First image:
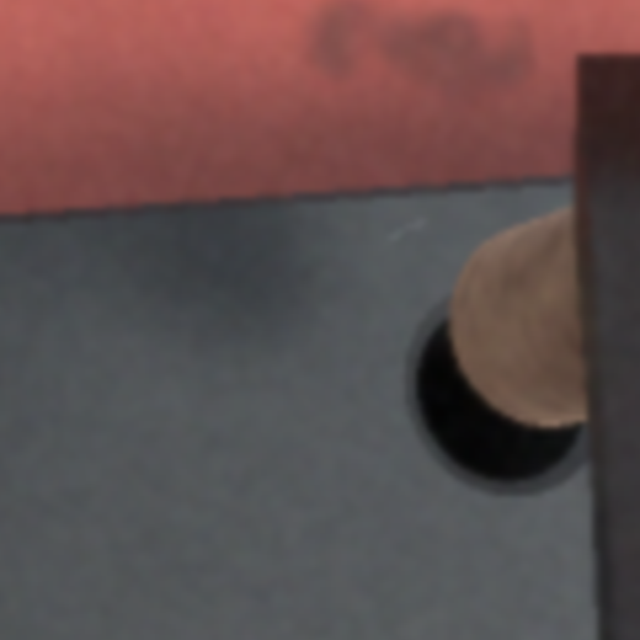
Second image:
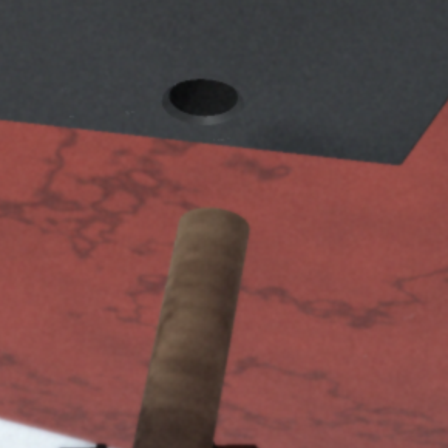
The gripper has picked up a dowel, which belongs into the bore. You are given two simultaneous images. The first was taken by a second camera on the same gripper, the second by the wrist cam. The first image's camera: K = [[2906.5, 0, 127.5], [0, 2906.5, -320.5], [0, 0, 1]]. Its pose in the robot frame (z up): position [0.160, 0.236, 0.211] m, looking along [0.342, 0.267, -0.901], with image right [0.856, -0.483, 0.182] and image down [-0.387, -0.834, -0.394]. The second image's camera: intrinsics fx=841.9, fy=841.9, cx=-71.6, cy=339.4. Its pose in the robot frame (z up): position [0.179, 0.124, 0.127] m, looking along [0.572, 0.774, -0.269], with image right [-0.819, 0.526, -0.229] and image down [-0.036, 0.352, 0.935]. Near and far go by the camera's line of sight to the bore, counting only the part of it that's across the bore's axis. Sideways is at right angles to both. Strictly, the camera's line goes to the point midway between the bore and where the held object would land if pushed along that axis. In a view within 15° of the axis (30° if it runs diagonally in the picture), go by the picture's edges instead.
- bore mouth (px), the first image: (506, 387)
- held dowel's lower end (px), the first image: (543, 324)
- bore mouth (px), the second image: (202, 102)
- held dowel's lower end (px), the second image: (213, 226)
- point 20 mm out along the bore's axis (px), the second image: (183, 216)
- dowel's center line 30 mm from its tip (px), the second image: (178, 412)
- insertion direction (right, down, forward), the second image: [0.23, -0.94, 0.27]
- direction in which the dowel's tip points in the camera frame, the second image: [0.28, -0.90, 0.35]
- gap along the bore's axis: 21 mm
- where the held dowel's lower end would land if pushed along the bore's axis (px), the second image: (232, 106)
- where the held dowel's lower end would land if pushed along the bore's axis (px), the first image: (431, 394)

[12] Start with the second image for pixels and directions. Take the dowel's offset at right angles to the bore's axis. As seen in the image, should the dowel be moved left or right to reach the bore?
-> Left

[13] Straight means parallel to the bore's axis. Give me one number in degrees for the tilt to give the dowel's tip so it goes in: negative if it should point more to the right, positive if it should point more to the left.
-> +1.8°

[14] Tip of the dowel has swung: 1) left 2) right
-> 2

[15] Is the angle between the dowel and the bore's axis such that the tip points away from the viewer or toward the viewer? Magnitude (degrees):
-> away, 5.5°
